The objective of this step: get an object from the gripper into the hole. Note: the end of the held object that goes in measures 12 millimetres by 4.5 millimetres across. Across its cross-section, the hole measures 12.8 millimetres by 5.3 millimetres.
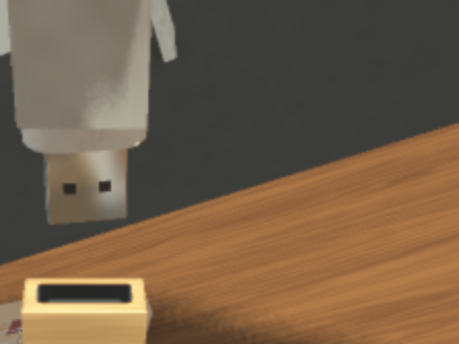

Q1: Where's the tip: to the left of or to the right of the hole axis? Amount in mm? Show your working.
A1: Tip at x=85, y=215, hole at x=84, y=293
Gap along the axis ≈ 0.4 mm
Pushed straight in, it lands at x=85, y=217
Its miss has a component of 1.4 px right
Scale that way ≈ 6.95 px/mm
Offset = 1.4 / 6.95 = 0.2 mm
Final answer: 0.2 mm right
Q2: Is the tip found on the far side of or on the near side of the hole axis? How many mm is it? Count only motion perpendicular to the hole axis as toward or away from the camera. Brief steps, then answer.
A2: Tip at x=85, y=215, hole at x=84, y=293
Gap along the axis ≈ 0.4 mm
Pushed straight in, it lands at x=85, y=217
Its miss has a component of 74.9 px to the far side
Scale that way ≈ 3.22 px/mm
Offset = 74.9 / 3.22 = 23.3 mm
Final answer: 23.3 mm to the far side
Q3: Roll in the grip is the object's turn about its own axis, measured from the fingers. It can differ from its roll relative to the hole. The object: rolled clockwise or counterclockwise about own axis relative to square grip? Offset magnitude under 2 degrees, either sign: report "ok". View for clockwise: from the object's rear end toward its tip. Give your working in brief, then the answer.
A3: Across its tip, its midline runs from x=47, y=218 to x=124, y=212
Square in the fingers, that would run from x=47, y=215 to x=124, y=215
So it's rolled about 9° counterclockwise
Final answer: Counterclockwise
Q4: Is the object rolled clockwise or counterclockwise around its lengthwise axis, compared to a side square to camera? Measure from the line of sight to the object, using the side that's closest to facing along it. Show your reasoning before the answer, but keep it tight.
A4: Across its tip, its midline runs from x=47, y=218 to x=124, y=212
Square to the camera, that would run from x=46, y=216 to x=124, y=215
So it's rolled about 7° counterclockwise
Final answer: Counterclockwise
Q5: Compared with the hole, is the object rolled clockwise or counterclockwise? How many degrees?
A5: 7 degrees counterclockwise
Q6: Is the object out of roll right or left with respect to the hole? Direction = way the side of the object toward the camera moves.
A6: Right
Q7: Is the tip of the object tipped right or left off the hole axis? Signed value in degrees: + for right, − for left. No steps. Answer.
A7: +1
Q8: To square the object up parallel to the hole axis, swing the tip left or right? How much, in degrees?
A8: 1 degree left
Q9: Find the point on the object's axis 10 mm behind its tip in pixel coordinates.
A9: x=84, y=153
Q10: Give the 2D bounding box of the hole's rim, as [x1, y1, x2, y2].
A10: [35, 283, 133, 303]
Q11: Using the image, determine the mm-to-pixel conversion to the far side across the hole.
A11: 3.8
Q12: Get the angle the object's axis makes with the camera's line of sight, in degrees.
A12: 63
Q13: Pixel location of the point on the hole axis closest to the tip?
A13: x=84, y=290
